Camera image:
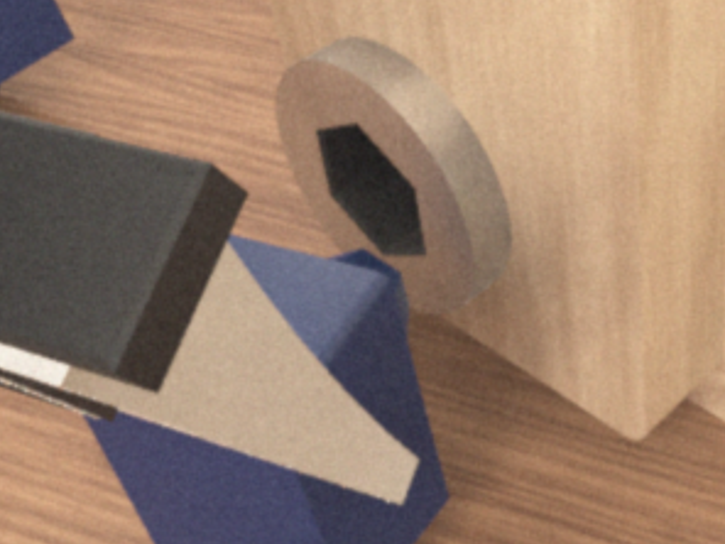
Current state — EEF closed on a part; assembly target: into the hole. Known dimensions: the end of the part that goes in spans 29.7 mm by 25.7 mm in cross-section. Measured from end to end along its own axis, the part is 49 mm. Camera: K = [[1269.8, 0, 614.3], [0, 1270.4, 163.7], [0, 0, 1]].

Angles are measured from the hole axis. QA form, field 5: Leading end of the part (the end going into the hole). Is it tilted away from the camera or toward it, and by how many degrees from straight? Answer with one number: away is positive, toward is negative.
11°

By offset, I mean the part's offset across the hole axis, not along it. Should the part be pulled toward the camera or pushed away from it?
pushed

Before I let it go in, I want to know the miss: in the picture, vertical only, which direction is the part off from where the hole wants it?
Down

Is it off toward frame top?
No

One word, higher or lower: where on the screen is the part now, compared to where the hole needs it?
lower

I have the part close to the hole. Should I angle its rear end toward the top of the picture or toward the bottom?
Top

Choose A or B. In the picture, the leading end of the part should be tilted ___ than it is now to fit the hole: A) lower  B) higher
A
